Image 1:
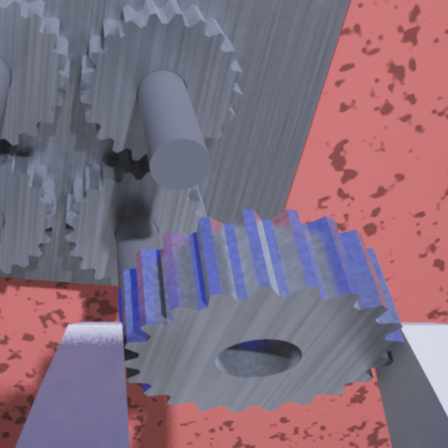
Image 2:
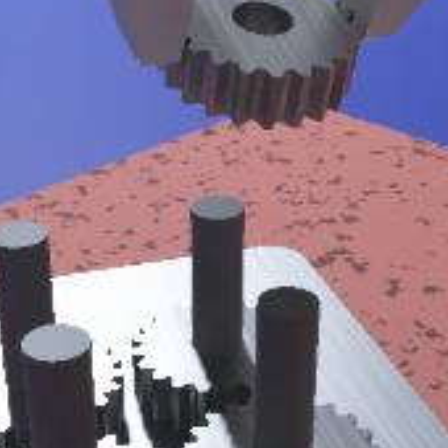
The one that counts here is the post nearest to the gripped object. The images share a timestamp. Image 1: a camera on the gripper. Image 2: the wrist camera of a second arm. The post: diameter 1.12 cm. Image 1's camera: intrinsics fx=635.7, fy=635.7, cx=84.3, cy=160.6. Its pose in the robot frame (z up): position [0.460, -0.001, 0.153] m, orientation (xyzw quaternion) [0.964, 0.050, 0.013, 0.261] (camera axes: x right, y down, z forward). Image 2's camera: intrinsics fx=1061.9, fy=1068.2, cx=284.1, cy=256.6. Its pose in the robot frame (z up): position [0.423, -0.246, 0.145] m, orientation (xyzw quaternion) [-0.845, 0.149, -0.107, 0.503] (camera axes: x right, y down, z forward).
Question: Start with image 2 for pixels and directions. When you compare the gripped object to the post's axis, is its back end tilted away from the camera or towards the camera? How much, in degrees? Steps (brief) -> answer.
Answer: If it were straight, the gripped object would be seen about 72° from end-on
It's seen about 57° from end-on
Its back end leans 72 - 57 = 15° towards the camera, so its leading end points away from the camera
Final answer: towards, 15°
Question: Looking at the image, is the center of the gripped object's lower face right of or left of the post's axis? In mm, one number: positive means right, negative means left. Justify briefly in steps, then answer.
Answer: Leading end at [254, 69], post at [217, 206]
Gap along the axis ≈ 29.4 mm
Pushed straight on, it lands at [251, 208]
Its miss has a component of 34.3 px right
Scale that way ≈ 4.89 px/mm
Offset = 34.3 / 4.89 = 7.0 mm
Final answer: 7.0
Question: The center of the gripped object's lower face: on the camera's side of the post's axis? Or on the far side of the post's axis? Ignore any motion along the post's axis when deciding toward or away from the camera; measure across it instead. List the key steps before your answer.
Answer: Image 2: leading end at [254, 69], post at [217, 206]
Image 1: leading end at [244, 287], post at [179, 165]
Let g be the gap along the axis, d the offset away from image 2's camera, and s the offset to the right in image 2
s ≈ 7.0 mm
In image 2 it looks 26.1 mm out along the axis: 0.9 g + 0.43 d - 0.01 s = 26.1
In image 1 it looks 19.9 mm out along the axis: 0.53 g - 0.64 d + 0.56 s = 19.9
Solving: g = 29.4 mm, d = -0.6 mm
Final answer: camera's side
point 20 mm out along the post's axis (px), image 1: [196, 229]
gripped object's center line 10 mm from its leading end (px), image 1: [256, 350]
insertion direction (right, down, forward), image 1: [0.00, -0.50, 0.86]
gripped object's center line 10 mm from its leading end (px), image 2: [261, 24]
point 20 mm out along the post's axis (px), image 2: [217, 114]
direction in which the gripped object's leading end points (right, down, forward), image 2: [-0.16, 0.72, 0.68]
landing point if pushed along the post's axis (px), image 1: [210, 181]
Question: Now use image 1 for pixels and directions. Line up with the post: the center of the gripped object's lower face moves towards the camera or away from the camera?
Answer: towards
